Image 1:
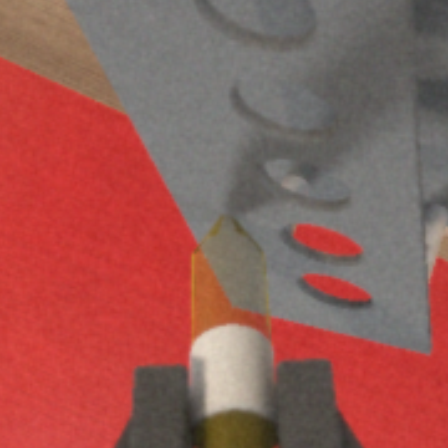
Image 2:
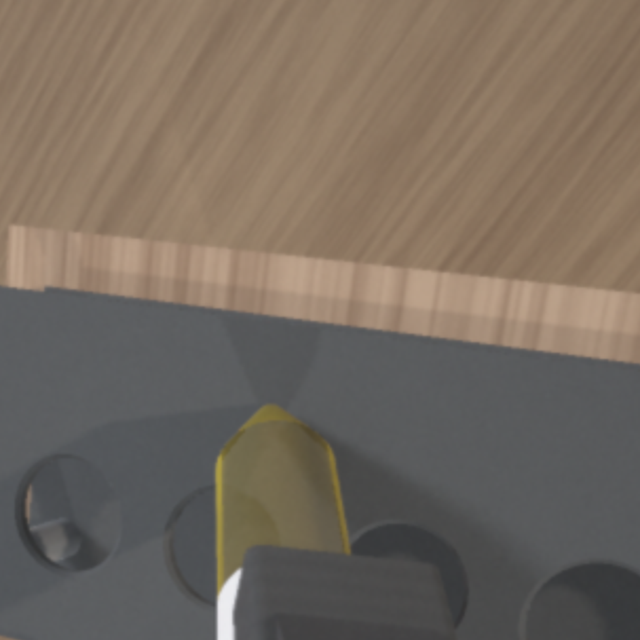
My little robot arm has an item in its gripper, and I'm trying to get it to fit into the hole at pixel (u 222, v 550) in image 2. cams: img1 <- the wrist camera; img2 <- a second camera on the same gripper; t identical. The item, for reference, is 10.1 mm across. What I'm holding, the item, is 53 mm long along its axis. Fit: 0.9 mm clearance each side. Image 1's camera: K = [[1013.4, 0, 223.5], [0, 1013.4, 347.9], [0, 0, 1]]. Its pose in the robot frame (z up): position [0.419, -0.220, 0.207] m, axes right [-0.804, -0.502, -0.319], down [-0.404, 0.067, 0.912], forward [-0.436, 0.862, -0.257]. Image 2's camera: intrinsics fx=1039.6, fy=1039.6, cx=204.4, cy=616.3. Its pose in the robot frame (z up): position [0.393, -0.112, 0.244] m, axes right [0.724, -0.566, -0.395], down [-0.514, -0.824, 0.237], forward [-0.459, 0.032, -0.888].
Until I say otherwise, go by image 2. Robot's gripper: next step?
Swing the item's rear end 33.0° up in the image and 11.8° away from the camera, pivoting on its tip. Move the item 10 mm down in the image and 9 mm away from the camera. Then push it straight in.
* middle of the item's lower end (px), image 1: (226, 221)
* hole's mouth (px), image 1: (321, 245)
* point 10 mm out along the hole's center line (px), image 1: (300, 309)
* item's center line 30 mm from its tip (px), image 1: (232, 375)
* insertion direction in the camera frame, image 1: [0.32, -0.91, 0.26]
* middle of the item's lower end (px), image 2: (270, 416)
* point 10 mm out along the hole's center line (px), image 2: (179, 571)
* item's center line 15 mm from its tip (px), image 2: (279, 513)
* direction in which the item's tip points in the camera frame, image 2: [0.00, -0.66, 0.75]
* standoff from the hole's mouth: 1 mm
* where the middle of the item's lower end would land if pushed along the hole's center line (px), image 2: (273, 415)
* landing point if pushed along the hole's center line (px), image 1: (228, 215)
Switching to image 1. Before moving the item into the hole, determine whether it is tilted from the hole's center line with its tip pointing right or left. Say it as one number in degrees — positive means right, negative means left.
-15.1
